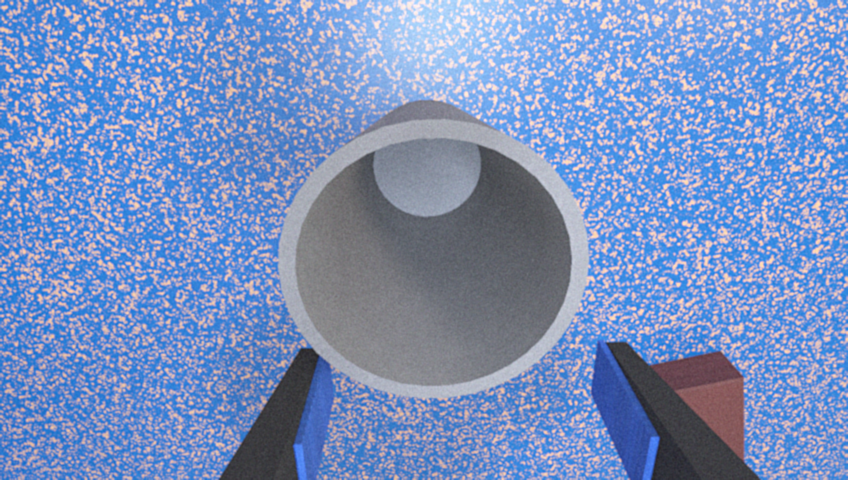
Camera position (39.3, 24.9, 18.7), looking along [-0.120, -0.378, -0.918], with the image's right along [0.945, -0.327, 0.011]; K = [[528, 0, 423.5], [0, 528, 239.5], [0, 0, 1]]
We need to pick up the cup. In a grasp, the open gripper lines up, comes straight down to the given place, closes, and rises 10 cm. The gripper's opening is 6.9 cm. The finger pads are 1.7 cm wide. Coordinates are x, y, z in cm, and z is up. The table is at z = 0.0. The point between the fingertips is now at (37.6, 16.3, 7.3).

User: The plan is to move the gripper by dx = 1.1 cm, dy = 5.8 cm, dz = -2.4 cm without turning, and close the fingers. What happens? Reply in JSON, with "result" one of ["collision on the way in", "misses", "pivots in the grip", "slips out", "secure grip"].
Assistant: {"result": "secure grip"}

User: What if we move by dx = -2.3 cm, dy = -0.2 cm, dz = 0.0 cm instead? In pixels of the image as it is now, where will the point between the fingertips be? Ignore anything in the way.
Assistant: (382, 398)

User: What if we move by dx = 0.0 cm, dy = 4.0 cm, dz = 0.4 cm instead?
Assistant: (411, 244)
